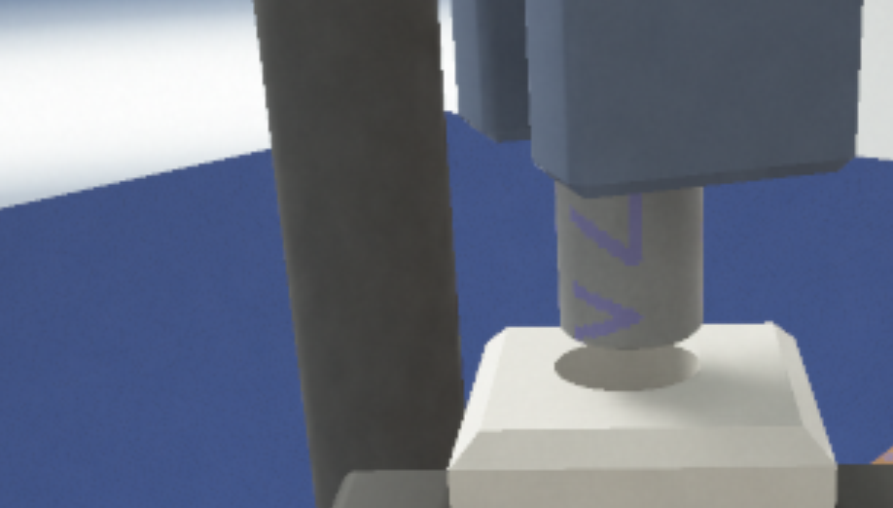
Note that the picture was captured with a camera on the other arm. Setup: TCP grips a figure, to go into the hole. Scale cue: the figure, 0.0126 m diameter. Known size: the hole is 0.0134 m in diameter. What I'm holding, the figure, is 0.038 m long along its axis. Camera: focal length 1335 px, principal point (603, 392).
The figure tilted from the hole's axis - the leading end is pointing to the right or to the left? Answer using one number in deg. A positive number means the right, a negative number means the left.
0
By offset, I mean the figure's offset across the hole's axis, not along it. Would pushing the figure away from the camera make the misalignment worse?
No
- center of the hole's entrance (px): (627, 364)
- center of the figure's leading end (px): (631, 327)
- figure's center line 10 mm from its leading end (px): (629, 217)
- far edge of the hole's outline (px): (626, 340)
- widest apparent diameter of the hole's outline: 146 px
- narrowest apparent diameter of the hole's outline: 51 px
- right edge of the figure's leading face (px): (696, 326)
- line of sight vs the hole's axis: 70°
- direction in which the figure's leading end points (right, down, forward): [0.02, 0.93, 0.37]
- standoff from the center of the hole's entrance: 4.2 mm
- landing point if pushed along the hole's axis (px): (632, 371)
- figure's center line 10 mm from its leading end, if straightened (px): (629, 217)
